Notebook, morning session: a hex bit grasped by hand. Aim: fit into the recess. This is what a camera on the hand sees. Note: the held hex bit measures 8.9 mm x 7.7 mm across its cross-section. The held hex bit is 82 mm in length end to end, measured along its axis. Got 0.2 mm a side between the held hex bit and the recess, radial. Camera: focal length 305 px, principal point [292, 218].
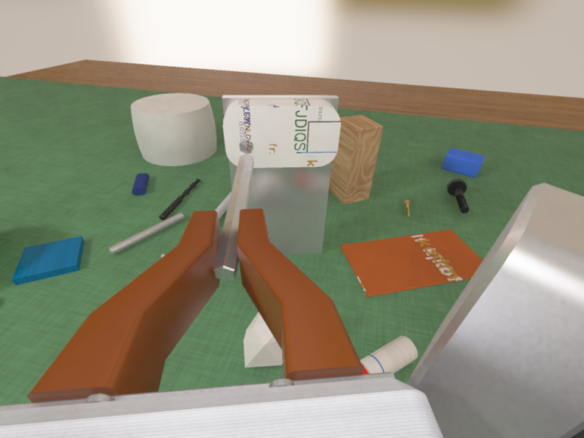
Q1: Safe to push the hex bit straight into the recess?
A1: Not yet. Swing the hex bit's back end 3 degrees right and 5 degrees to the near side, pivoting on its tip. Move the hex bit 1 mm left and 2 mm to the near side. Then push it straight in.
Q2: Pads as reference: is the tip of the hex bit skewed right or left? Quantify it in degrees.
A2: 4 degrees right
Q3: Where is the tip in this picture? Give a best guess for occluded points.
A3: [247, 159]
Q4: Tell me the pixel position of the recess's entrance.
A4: [246, 146]
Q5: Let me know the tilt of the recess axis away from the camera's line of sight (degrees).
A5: 23
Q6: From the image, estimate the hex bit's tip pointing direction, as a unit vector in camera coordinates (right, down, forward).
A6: [-0.01, -0.66, 0.75]
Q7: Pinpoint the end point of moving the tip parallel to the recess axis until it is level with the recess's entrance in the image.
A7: [247, 150]
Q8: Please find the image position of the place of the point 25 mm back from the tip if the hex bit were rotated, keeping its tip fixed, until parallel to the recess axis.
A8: [245, 181]
